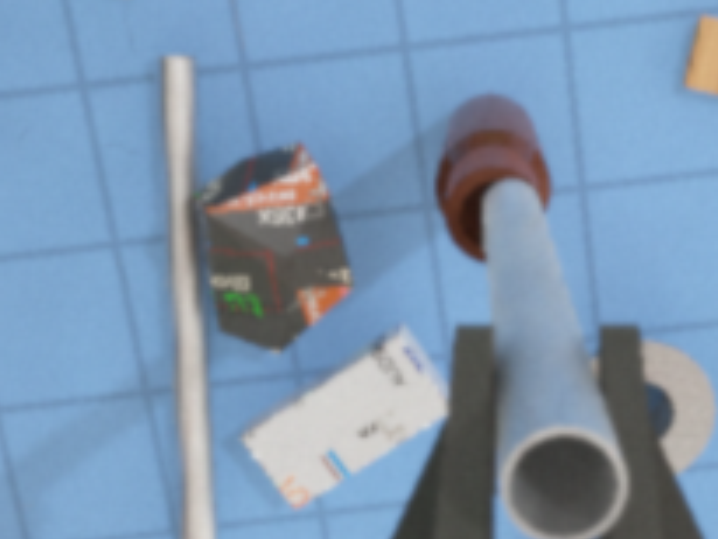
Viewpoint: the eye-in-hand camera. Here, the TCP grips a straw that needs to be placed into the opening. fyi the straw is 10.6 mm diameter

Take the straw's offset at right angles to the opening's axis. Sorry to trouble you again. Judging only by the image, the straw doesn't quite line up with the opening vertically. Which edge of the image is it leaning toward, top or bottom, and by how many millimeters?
Top, 2.3 mm
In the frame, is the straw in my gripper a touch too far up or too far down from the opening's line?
up
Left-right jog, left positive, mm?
3.2 mm
